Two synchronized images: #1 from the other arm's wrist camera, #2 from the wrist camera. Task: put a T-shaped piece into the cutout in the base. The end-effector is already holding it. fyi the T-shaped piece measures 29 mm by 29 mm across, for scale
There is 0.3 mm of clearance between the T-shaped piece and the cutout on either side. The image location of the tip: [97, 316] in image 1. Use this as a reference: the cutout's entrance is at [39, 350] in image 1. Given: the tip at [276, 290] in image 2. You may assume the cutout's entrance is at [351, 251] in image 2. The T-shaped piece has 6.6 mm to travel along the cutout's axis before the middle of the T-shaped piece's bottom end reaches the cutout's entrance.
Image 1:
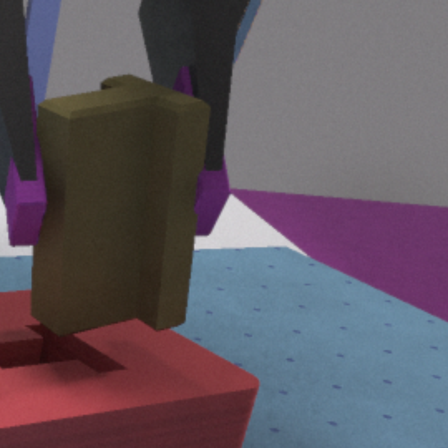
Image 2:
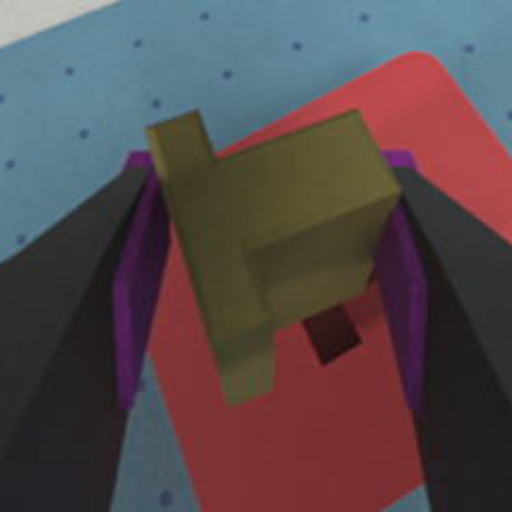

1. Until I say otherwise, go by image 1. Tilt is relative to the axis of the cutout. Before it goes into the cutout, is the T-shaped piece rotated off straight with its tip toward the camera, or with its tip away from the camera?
It's rotated with its tip away from the camera.
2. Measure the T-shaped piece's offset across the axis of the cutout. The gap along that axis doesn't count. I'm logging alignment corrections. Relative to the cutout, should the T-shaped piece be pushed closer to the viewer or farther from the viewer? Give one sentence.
It should be pushed closer to the viewer.
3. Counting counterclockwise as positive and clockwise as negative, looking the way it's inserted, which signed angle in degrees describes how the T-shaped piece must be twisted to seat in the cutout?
4°
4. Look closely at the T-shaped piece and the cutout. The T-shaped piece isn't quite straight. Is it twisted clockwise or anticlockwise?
clockwise
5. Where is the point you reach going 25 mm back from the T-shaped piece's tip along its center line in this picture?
[104, 215]
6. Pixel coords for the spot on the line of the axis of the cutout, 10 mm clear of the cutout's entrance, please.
[46, 310]
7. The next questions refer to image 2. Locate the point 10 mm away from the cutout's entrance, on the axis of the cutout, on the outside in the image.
[349, 238]
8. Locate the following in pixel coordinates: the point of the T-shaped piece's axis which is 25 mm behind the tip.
[277, 247]
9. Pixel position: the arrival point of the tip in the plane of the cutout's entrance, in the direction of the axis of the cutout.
[281, 297]
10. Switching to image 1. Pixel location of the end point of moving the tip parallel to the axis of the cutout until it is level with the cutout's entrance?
[91, 342]
